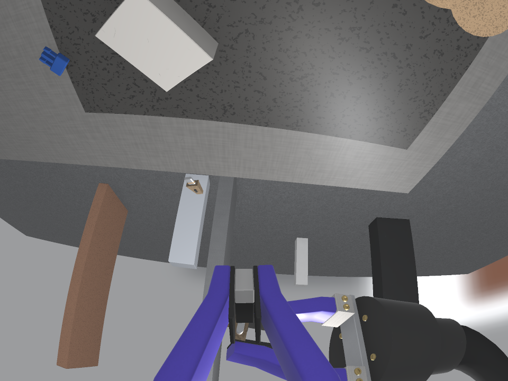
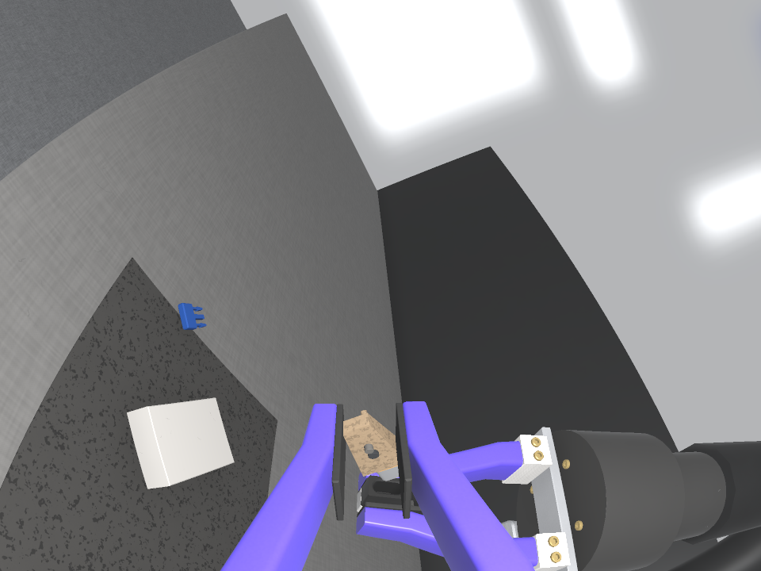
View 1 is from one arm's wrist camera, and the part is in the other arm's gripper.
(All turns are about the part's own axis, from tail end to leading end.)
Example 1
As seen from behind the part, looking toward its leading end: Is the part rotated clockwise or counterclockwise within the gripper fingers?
counterclockwise
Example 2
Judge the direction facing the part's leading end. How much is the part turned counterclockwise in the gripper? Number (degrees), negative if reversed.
-7
